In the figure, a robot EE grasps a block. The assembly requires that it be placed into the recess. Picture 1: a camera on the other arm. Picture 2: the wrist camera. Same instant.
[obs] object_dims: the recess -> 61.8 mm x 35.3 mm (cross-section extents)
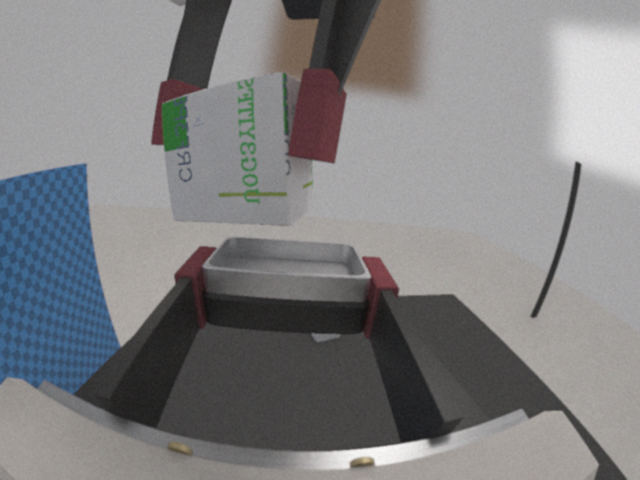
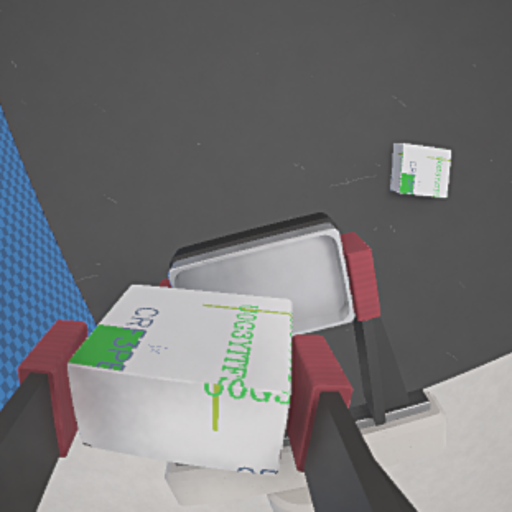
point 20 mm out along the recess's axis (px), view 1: (290, 208)
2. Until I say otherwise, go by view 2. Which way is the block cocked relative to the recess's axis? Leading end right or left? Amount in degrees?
right, 6°
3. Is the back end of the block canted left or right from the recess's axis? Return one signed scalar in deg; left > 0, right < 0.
6
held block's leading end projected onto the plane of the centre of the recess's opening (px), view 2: (211, 309)
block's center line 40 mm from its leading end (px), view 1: (234, 115)
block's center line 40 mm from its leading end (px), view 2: (181, 401)
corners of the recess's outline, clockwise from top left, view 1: (229, 236), (351, 244), (368, 275), (205, 265)
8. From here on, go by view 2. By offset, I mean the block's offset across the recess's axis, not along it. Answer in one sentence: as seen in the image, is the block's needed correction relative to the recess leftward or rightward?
Its needed correction is rightward.
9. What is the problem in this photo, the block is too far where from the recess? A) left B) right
A
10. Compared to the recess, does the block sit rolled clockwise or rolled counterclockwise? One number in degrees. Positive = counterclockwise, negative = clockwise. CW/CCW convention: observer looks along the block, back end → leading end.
-18
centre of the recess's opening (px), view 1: (288, 254)
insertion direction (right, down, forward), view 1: [-0.09, 0.95, 0.31]
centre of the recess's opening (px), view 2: (263, 296)
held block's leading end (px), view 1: (241, 213)
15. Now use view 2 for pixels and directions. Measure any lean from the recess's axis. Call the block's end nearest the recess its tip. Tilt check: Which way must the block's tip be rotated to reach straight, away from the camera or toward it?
The tip must be rotated 4° away from the camera.
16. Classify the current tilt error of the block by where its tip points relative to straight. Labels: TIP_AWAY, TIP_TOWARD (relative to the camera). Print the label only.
TIP_TOWARD
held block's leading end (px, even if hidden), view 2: (208, 328)
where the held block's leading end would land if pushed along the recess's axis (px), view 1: (241, 251)
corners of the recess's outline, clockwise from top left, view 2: (170, 273), (335, 231), (351, 318), (198, 355)
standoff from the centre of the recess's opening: 1.66 cm
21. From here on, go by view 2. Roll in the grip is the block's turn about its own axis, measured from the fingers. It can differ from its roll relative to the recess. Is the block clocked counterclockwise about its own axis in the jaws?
yes
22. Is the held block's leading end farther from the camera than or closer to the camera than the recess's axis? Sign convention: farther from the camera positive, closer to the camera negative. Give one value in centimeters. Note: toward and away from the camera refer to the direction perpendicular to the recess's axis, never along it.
0.62
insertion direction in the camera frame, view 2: [0.02, -0.38, 0.93]
